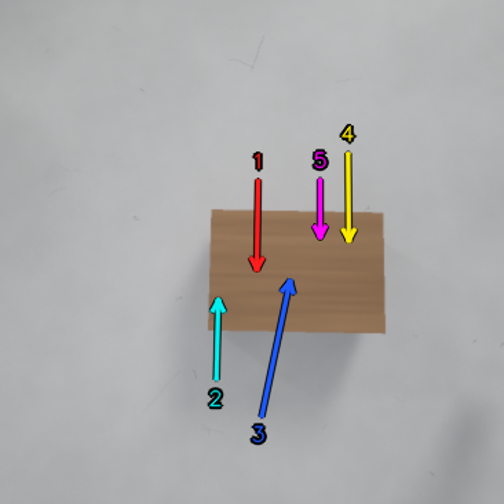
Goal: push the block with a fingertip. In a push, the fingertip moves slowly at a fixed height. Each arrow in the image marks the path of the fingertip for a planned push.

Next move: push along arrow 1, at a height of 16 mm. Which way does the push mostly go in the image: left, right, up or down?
down

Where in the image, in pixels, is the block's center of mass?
[292, 274]

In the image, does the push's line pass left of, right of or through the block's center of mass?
Left of it

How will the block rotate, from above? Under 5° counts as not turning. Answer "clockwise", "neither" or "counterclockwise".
counterclockwise
